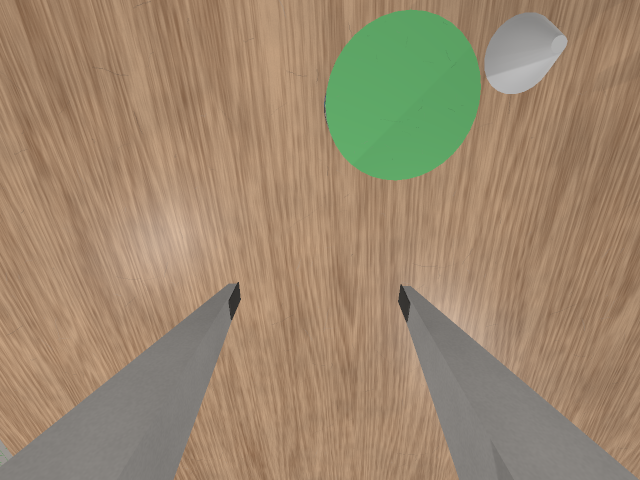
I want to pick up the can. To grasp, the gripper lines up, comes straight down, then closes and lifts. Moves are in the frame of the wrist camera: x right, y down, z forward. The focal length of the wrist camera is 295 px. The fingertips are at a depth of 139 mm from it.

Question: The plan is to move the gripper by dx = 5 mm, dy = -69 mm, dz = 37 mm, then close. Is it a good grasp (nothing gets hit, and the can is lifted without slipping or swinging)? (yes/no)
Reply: no

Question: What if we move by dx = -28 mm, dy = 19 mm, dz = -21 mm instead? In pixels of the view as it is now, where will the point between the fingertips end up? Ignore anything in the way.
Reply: (250, 349)

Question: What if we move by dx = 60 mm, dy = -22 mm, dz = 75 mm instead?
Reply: (402, 243)
